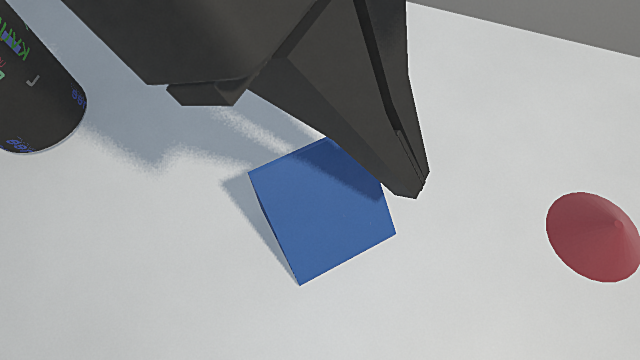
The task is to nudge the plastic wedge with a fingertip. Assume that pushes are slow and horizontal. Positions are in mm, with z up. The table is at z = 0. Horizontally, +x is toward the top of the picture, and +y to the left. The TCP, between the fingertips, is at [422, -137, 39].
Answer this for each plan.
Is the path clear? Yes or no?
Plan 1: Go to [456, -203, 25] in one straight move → Yes
